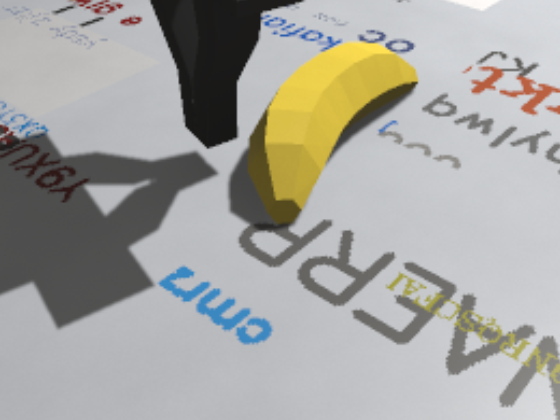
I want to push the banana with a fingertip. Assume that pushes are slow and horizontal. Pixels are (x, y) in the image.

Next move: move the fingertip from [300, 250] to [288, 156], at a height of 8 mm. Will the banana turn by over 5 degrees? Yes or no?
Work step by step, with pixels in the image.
In the image, it goes mostly up.
The center of mass is at [326, 107]. Projected to the push's height, it's at [326, 118].
The push's line passes left of the center of mass.
Pushing up, left of the center of mass, turns it clockwise.
Answer: Yes
